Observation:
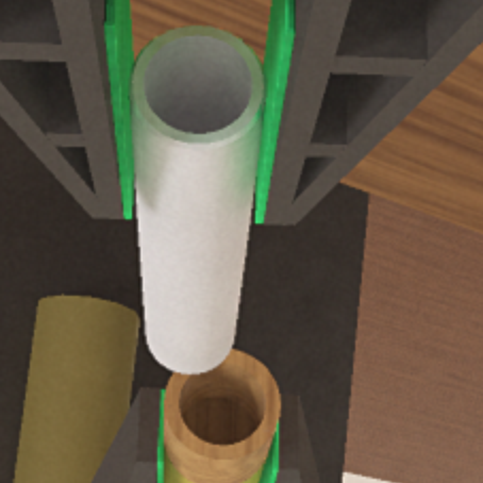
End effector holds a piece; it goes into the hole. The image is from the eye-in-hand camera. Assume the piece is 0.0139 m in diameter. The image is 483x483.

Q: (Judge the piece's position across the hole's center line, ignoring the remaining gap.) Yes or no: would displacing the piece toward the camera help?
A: Yes
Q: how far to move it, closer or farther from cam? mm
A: closer, 7 mm
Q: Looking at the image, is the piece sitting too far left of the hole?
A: Yes
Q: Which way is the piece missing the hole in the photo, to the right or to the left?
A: It's missing it to the left.
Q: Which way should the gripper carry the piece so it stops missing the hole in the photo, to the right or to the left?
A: It should carry it to the right.
